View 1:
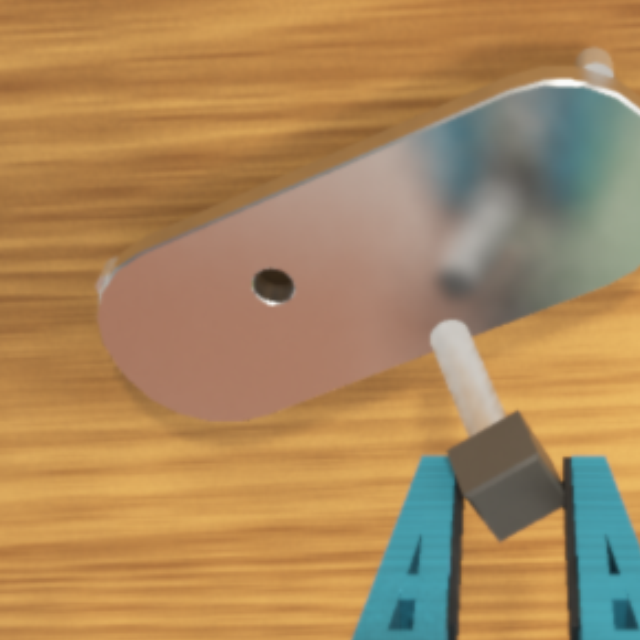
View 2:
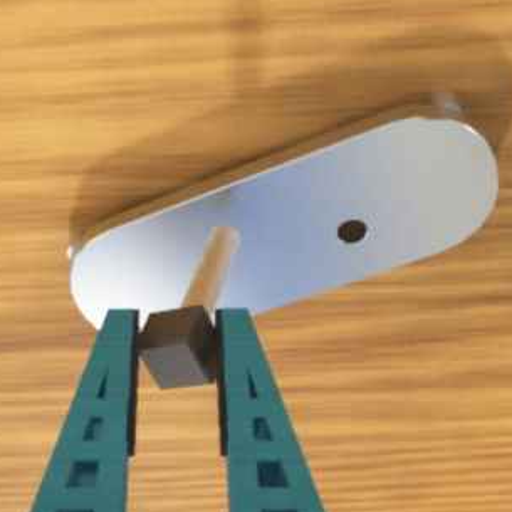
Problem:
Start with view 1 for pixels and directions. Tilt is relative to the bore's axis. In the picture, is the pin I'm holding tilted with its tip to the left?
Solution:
Yes
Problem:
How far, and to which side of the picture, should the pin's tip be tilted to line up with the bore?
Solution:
15.7° to the right
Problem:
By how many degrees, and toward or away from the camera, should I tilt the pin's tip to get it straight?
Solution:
4.3 degrees, toward the camera.
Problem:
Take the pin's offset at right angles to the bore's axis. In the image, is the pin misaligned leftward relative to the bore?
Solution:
No
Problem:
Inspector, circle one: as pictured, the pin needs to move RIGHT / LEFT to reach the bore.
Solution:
Left
